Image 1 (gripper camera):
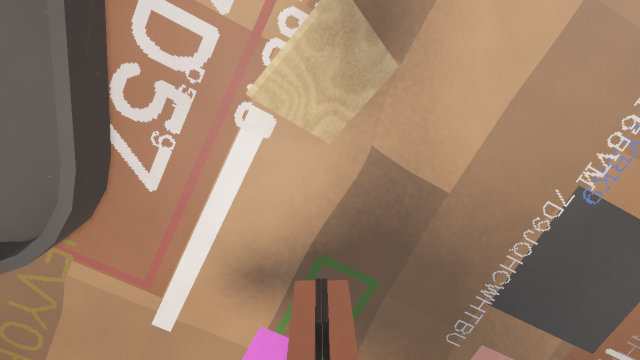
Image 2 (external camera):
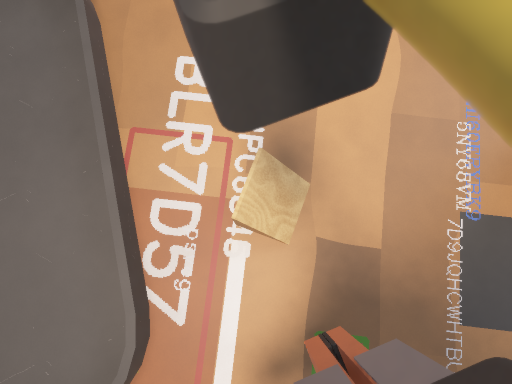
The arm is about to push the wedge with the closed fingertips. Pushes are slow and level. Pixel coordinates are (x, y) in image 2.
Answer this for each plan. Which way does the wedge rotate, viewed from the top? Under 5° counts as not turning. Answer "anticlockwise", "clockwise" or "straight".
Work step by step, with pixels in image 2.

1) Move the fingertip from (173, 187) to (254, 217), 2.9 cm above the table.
Center of mass: (266, 198)
Looking along the push, its line passes 1.5 cm right of the center of mass.
Pushing on the right turns it counterclockwise.
Answer: anticlockwise
